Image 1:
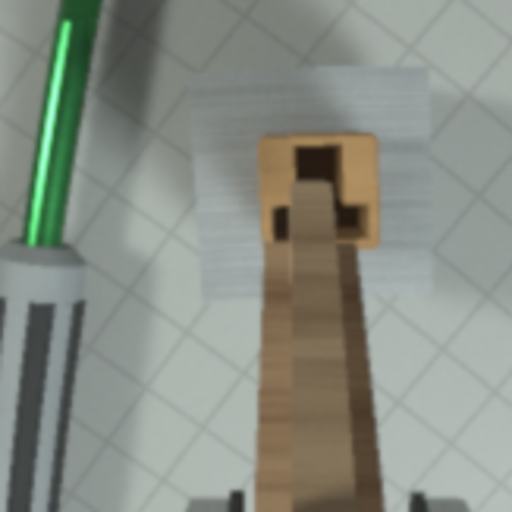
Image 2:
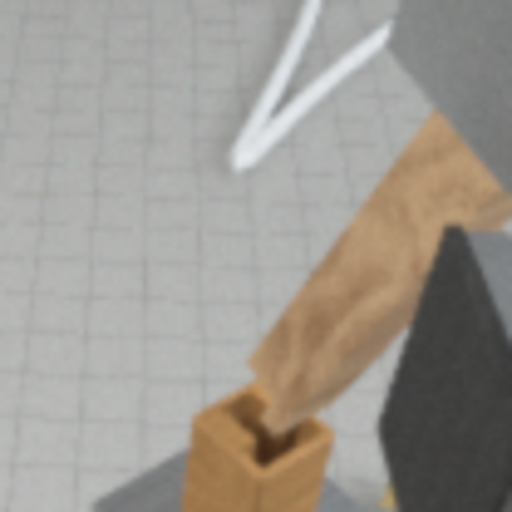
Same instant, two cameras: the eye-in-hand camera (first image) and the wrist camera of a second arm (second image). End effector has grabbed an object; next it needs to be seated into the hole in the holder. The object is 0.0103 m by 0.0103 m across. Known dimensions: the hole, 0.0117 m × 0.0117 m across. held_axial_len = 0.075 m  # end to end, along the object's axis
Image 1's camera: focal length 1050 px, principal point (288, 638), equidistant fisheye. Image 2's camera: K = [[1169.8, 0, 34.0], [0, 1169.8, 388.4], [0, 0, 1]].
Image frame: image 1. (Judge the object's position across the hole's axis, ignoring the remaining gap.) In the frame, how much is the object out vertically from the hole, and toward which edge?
2.8 mm, toward the bottom edge
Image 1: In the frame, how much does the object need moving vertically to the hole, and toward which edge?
2.8 mm, toward the top edge
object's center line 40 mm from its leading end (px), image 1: (318, 444)
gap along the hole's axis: 10.2 mm
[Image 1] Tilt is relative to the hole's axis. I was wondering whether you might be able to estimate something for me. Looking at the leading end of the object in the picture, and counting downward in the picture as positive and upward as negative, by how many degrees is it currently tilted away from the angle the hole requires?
-21°
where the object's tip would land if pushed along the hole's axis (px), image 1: (308, 215)
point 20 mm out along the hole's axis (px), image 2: (285, 315)
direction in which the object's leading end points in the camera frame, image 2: [-0.18, 0.43, 0.88]
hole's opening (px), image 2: (264, 423)
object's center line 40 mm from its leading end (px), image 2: (427, 213)
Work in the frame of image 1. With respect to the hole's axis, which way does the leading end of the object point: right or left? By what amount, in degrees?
right, 1 degree
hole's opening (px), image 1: (319, 192)
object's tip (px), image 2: (280, 388)
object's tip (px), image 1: (310, 223)
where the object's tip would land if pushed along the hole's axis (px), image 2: (270, 440)
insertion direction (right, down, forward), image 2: [0.01, 0.69, 0.72]
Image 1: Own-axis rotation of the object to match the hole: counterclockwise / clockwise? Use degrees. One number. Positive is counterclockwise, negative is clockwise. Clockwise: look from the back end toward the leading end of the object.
2
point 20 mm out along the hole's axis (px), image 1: (327, 204)
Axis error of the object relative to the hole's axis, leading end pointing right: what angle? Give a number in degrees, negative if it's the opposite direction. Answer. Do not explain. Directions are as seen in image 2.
-15
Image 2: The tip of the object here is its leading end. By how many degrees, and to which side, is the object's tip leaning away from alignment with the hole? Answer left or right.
15 degrees, left
